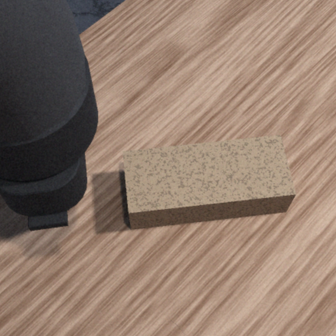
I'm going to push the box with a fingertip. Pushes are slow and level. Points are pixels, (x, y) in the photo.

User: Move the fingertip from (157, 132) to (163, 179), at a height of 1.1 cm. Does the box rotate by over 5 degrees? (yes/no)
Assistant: yes
